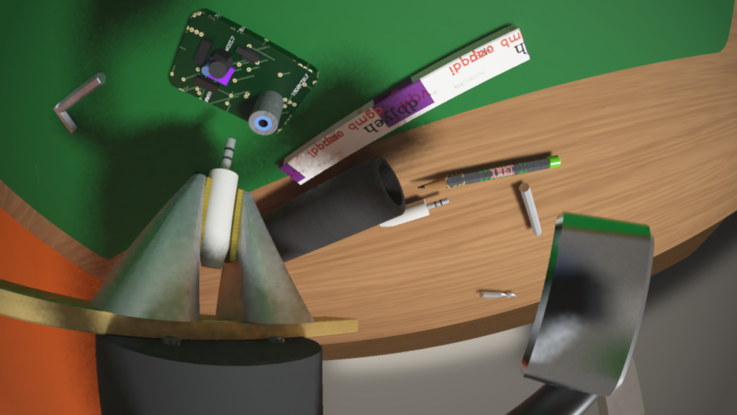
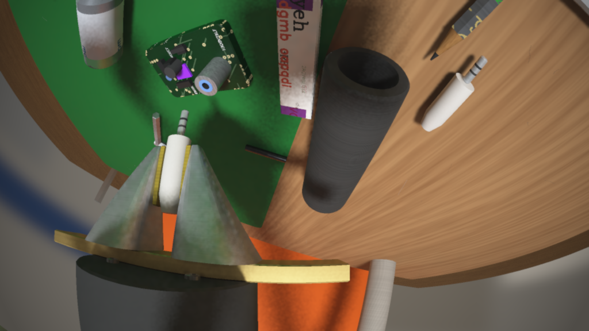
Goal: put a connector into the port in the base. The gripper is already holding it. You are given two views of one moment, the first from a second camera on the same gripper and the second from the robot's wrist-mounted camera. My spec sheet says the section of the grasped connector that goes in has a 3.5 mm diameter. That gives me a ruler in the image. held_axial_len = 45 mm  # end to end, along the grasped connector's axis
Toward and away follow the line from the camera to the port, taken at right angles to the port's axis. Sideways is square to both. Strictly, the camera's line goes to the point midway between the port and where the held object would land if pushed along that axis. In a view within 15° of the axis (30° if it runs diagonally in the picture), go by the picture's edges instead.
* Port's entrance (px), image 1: [263, 123]
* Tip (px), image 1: [231, 139]
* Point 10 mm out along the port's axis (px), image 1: [257, 139]
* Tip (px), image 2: [185, 111]
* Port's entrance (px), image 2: [205, 86]
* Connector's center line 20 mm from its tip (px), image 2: [177, 153]
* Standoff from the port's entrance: 10 mm
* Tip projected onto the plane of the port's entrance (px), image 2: [196, 95]
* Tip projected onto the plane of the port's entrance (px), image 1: [238, 122]

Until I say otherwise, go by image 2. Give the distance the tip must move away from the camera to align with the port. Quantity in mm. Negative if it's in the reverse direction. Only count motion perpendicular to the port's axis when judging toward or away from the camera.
-10

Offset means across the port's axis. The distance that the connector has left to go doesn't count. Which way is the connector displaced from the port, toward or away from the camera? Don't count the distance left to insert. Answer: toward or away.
away
